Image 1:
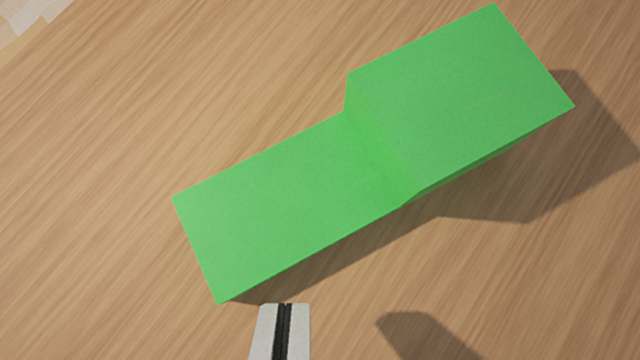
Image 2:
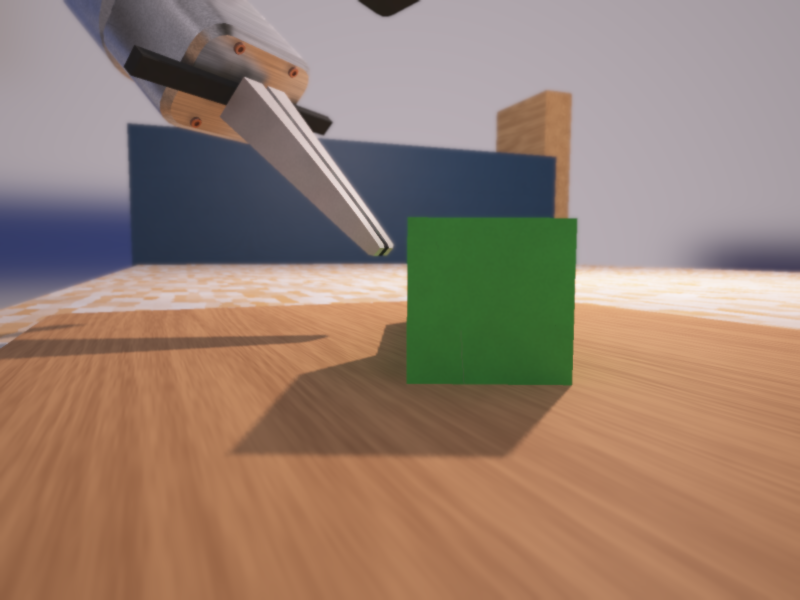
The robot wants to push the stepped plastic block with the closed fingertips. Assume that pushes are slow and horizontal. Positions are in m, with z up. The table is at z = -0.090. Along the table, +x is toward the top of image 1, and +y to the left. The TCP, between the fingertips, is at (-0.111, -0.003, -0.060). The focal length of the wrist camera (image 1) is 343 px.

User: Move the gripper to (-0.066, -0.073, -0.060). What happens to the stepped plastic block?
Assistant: It slides along with almost no turn.
